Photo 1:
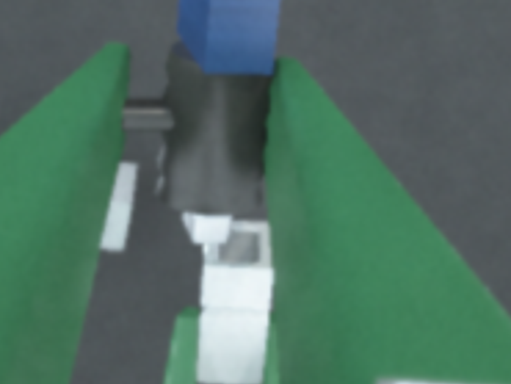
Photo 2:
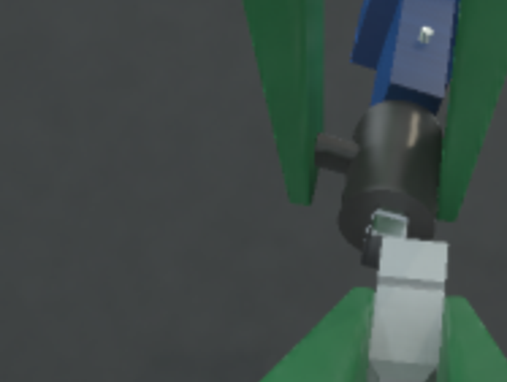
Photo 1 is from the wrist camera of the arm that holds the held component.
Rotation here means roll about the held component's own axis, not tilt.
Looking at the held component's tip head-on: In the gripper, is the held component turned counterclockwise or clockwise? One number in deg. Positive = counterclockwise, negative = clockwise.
-13
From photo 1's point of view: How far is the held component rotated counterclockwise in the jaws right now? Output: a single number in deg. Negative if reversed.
+13
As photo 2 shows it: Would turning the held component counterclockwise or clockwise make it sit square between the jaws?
counterclockwise
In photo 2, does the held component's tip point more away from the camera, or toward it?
toward
